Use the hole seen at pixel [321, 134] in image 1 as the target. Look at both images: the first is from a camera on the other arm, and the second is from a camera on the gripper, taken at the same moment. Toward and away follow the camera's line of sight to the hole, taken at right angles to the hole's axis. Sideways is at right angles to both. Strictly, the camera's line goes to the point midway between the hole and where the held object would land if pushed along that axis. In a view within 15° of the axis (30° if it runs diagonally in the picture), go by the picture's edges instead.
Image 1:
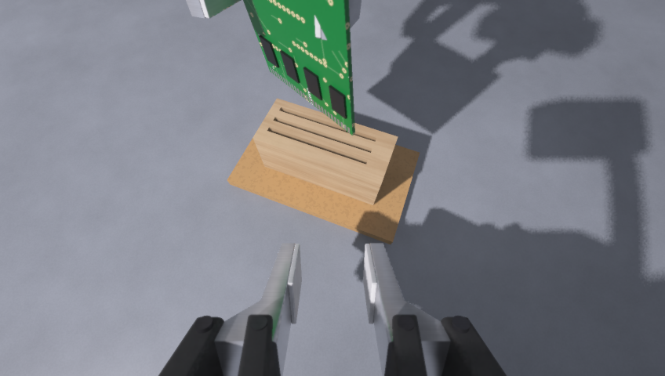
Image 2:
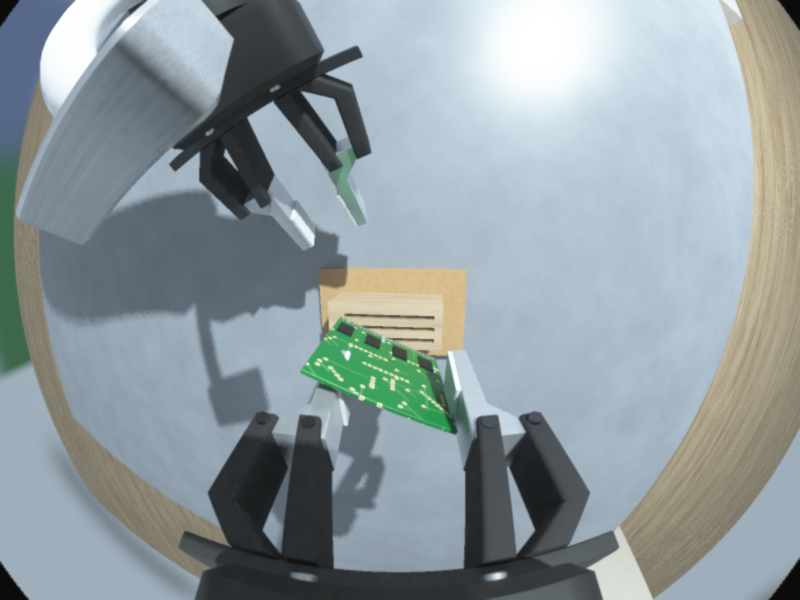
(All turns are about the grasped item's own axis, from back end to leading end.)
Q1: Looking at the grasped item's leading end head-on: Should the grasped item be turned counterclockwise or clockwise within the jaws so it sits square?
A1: Clockwise
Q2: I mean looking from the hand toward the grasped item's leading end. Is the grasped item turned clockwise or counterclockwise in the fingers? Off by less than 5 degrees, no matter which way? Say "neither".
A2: Clockwise
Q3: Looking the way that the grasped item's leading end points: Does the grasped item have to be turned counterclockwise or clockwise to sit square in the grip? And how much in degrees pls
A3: 25 degrees counterclockwise
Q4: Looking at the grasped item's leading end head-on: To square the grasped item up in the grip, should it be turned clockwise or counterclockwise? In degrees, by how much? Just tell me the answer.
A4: 25 degrees clockwise
